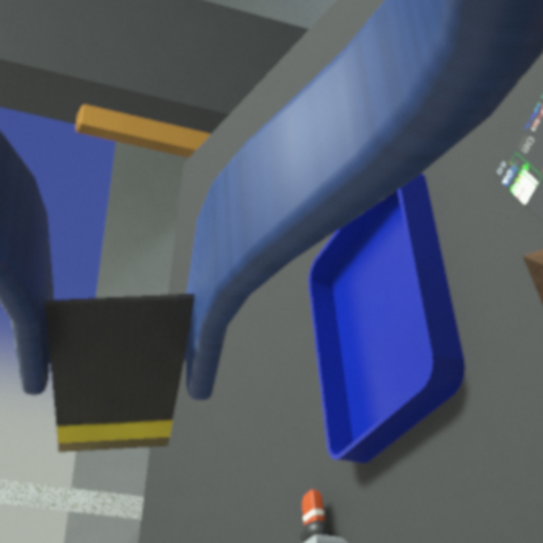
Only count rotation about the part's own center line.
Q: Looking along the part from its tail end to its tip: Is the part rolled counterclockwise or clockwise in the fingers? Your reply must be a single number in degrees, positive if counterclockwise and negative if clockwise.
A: 5.7
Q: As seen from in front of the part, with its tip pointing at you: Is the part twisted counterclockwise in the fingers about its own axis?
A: No
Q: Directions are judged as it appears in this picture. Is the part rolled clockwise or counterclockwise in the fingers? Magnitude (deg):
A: Counterclockwise, 5.7°
